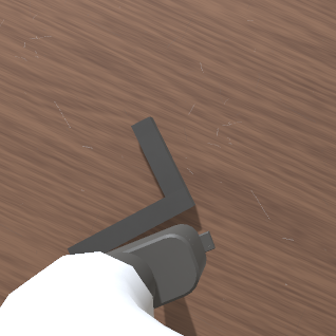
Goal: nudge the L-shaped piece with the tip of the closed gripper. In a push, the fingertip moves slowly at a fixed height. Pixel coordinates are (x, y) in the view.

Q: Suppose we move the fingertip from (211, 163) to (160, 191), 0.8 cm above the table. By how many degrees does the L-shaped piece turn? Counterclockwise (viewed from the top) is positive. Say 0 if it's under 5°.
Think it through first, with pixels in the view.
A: In the view, it goes mostly left.
The center of mass is at (142, 199).
The push's line passes through the center of mass.
Pushing left, through the center of mass, slides it with almost no turn.
Answer: 0
